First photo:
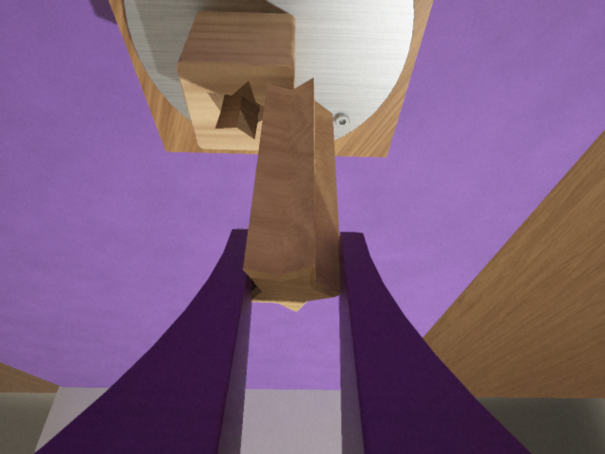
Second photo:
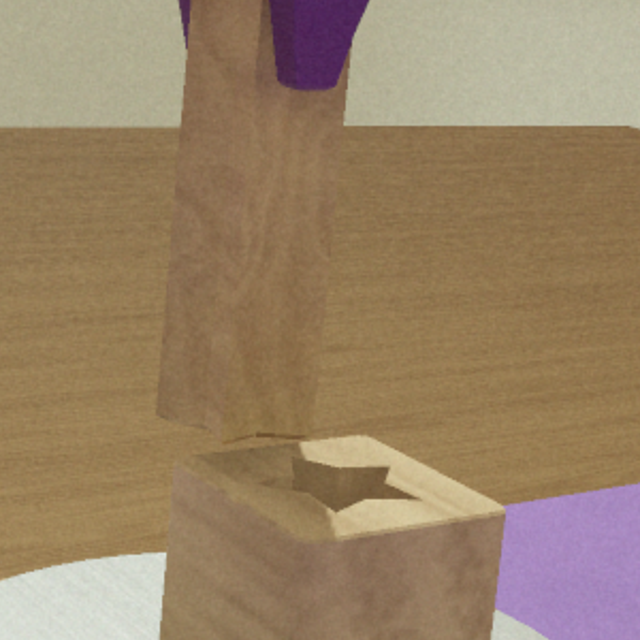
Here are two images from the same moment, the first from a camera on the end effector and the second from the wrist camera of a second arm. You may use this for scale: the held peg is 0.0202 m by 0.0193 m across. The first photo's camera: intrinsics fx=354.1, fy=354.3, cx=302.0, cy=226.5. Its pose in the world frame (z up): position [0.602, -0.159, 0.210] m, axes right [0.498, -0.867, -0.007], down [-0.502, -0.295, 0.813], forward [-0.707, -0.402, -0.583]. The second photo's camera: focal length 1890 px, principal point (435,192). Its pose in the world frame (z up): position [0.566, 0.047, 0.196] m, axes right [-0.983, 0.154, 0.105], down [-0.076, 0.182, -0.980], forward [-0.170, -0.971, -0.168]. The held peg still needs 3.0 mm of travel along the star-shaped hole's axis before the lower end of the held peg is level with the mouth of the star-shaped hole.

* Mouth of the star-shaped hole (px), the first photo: (240,112)
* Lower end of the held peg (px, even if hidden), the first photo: (296,106)
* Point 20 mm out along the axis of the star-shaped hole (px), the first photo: (232,159)
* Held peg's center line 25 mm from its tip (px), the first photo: (293,169)
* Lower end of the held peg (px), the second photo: (238,424)
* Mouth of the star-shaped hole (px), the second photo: (338,483)
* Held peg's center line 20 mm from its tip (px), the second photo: (252,273)
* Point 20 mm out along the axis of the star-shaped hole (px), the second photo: (354,326)
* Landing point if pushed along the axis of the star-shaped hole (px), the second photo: (236,446)
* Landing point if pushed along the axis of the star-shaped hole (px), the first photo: (296,100)
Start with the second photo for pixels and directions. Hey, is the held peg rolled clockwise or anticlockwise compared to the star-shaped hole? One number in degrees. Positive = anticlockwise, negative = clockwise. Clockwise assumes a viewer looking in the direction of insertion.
-7
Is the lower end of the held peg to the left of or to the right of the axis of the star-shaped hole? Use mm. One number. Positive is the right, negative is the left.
-13.3
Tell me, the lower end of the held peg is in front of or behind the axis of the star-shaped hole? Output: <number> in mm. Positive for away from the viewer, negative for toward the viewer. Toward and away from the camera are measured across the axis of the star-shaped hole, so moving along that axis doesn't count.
11.0
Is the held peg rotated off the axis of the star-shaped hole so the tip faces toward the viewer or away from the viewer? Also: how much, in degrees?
1° away
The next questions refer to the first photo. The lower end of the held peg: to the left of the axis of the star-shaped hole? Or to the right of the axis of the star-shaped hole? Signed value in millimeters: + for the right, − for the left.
15.7
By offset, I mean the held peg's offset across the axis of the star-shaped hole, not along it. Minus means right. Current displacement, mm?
-15.7 mm
